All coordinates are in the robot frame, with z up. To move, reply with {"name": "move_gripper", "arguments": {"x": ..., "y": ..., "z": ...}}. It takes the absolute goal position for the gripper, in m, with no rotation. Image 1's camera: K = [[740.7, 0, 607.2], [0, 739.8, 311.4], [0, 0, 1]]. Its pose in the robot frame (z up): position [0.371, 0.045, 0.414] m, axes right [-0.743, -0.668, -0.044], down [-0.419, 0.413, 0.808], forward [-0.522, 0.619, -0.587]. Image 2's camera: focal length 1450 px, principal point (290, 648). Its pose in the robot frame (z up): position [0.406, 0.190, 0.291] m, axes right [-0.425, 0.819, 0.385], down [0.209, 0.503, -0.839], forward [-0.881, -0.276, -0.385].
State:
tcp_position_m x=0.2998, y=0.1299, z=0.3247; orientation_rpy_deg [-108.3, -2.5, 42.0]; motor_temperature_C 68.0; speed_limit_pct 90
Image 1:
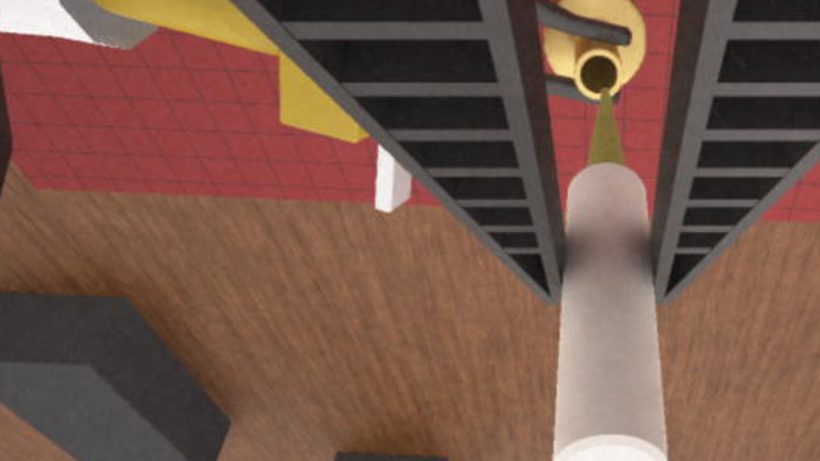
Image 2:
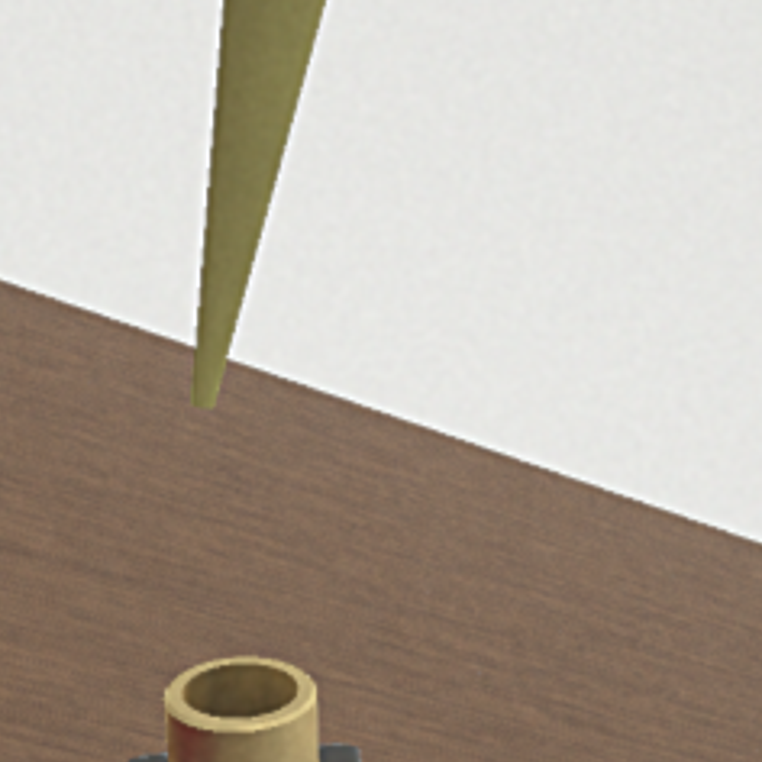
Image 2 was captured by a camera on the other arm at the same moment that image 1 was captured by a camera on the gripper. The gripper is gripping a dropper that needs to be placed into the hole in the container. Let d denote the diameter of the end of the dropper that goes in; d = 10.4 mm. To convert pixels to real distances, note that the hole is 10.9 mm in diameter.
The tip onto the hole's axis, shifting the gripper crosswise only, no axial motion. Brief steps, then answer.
Now at x=0.2998, y=0.1299, z=0.3247
Move by x=-0.0004, y=0.0018, z=0.0008
x: 0.2998 - 0.0004 = 0.2994
y: 0.1299 + 0.0018 = 0.1317
z: 0.3247 + 0.0008 = 0.3255
Answer: {"name": "move_gripper", "arguments": {"x": 0.2994, "y": 0.1317, "z": 0.3255}}
